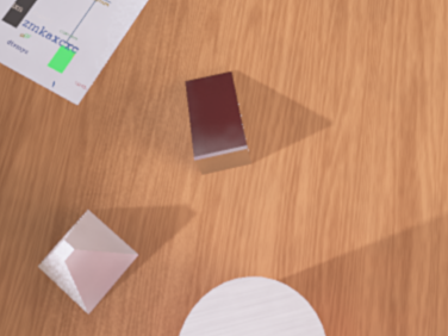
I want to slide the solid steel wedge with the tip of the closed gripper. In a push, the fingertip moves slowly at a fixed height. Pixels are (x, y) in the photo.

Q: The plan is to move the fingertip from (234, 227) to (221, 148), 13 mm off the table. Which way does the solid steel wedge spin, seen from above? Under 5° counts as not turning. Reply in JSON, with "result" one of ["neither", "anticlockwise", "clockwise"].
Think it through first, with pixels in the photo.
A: In the photo, it goes mostly up.
The center of mass is at (218, 130).
The push's line passes through the center of mass.
Pushing up, through the center of mass, slides it with almost no turn.
Answer: {"result": "neither"}
